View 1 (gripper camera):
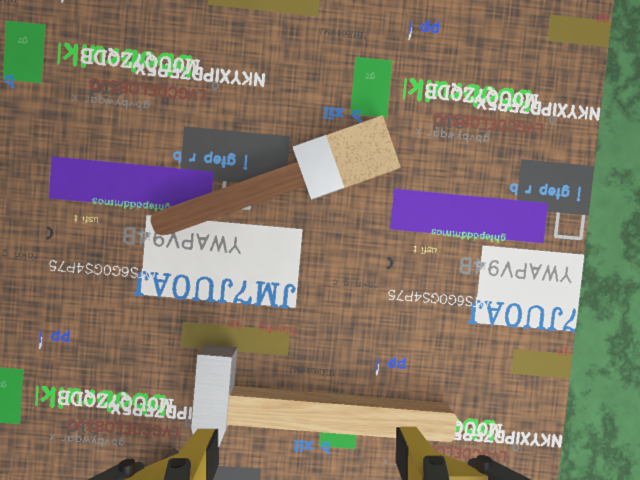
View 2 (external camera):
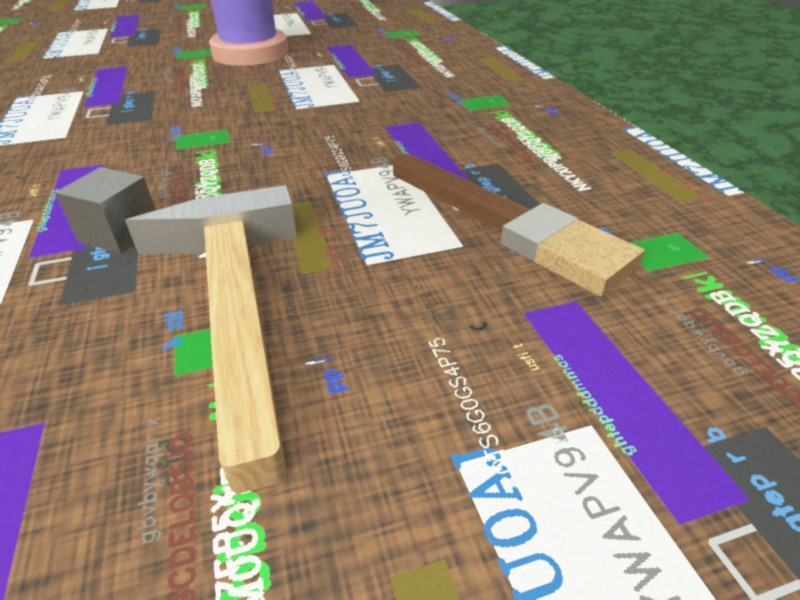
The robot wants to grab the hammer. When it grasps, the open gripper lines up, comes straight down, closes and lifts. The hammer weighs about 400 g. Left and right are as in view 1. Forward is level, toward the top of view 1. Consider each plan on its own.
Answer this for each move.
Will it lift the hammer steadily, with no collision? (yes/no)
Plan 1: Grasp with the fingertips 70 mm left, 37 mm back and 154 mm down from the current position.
yes
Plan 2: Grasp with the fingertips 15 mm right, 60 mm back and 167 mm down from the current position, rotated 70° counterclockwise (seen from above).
no
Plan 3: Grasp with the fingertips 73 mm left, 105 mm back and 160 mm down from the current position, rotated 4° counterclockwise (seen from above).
no
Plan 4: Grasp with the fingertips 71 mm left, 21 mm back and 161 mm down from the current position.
yes
